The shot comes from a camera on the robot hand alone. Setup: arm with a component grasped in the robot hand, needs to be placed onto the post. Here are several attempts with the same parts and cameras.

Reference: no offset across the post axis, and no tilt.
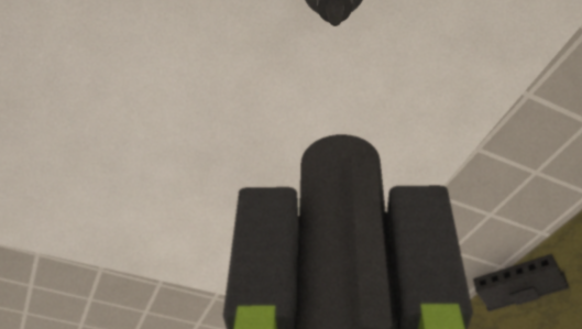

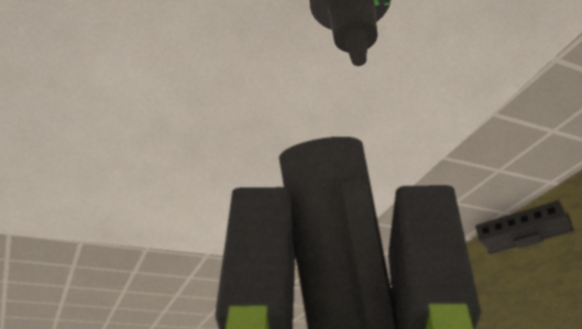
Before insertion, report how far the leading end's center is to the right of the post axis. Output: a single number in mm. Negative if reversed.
-8.2
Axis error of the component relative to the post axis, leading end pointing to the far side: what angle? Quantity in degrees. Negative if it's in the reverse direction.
-19
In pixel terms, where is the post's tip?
(359,61)
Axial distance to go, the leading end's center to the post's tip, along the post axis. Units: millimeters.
18.1 mm

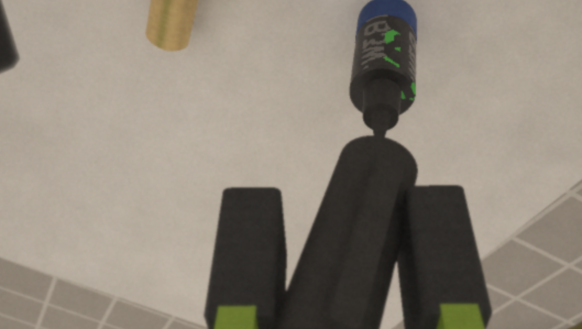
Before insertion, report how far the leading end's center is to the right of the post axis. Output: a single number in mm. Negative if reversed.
0.2
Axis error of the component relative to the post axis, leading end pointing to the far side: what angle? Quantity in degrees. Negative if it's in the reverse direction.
1
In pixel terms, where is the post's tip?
(379,134)
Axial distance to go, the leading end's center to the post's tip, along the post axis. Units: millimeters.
23.5 mm

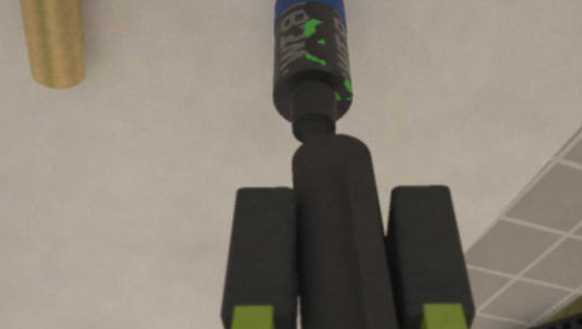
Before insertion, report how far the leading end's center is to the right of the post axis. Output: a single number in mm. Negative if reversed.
2.8
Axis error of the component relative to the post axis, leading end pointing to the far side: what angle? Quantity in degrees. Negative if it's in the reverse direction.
-2
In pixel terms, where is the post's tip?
(314,151)
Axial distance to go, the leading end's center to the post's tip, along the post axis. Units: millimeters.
3.7 mm

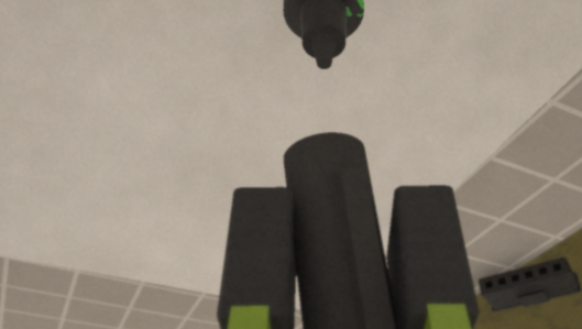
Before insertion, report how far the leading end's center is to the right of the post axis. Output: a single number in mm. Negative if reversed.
-0.2
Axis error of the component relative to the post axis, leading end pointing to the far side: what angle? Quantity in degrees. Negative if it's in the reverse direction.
-10
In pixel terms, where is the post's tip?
(324,63)
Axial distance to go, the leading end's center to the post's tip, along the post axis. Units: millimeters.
16.6 mm
